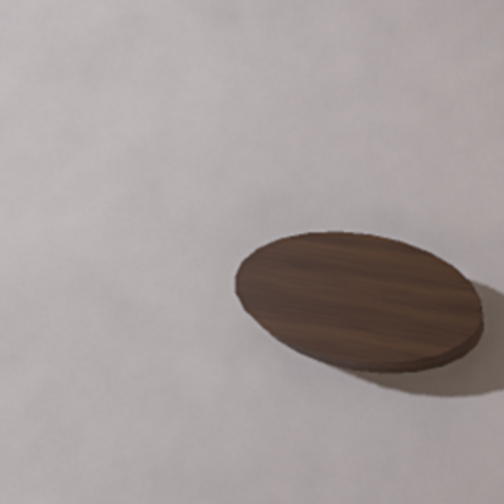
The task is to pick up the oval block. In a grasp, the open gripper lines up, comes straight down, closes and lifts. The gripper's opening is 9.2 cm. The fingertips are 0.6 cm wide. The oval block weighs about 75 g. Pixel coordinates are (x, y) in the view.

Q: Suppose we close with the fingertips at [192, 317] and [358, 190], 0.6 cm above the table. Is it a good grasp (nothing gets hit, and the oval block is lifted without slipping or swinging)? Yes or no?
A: No
